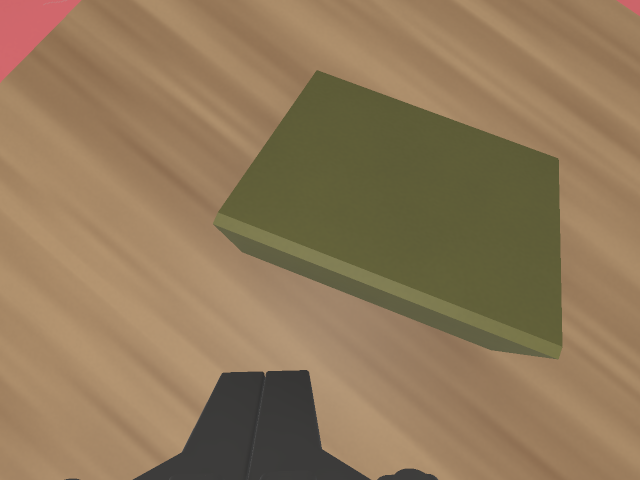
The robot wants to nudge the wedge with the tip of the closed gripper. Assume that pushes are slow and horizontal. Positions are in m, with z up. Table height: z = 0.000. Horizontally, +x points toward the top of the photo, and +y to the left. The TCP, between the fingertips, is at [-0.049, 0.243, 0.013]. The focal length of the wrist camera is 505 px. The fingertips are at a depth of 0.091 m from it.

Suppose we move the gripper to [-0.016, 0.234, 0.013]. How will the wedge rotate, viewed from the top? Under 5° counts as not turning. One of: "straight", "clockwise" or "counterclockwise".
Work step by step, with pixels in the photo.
The push goes from [266, 395] to [316, 217].
In the photo, it goes mostly up.
The center of mass is at [397, 222].
The push's line passes left of the center of mass.
Pushing up, left of the center of mass, turns it clockwise.
Answer: clockwise
